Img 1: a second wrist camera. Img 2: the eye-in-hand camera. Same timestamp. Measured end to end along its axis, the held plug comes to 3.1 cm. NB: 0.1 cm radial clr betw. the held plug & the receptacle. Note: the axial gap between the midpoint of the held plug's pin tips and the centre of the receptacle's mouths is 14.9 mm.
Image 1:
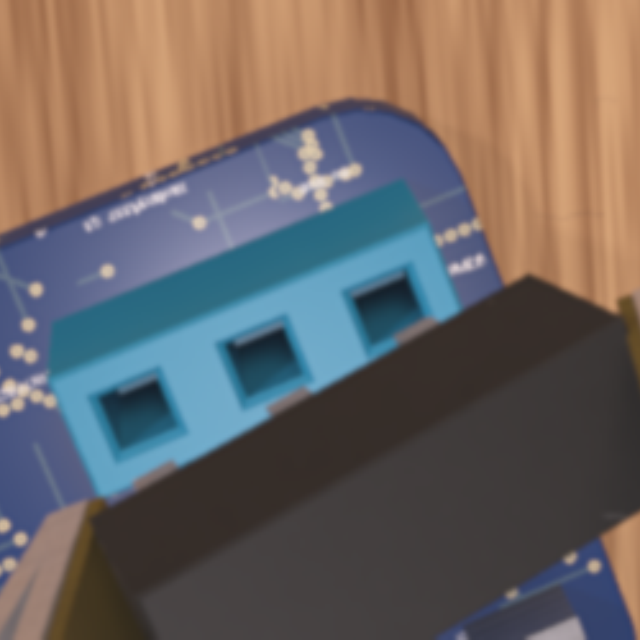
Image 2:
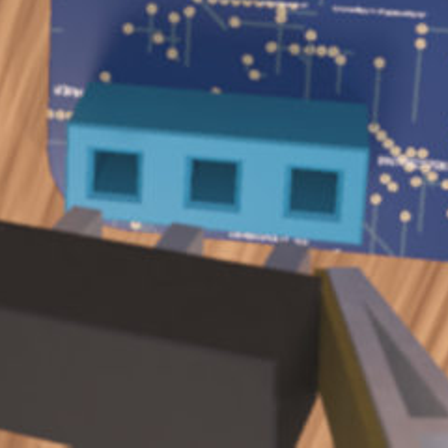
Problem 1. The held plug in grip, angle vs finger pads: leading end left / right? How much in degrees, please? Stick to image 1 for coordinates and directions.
left, 22°
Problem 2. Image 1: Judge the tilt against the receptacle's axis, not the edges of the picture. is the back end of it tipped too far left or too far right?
right
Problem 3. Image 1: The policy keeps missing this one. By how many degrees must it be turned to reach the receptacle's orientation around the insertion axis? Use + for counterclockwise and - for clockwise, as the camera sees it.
-2°
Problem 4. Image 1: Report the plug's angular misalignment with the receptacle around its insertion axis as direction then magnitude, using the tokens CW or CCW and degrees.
CCW 2
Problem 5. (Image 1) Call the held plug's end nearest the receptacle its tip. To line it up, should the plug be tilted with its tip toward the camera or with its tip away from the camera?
Tilt it 4° with its tip toward the camera.
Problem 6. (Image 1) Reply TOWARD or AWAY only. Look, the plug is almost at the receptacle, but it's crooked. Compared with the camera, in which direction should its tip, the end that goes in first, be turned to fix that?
TOWARD
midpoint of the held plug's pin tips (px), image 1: [293, 415]
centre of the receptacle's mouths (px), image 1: [264, 362]
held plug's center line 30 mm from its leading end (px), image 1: [422, 531]
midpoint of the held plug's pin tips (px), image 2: [188, 239]
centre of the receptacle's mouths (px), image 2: [212, 184]
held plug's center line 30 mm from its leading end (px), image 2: [81, 380]
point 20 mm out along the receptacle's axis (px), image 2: [196, 258]
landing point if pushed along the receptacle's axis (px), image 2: [201, 186]
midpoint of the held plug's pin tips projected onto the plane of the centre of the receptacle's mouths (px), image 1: [277, 352]
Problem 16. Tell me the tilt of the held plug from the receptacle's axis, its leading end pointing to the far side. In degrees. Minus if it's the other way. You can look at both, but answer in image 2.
-4
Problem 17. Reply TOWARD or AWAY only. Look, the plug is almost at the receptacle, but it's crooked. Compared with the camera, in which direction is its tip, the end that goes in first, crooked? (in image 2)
TOWARD
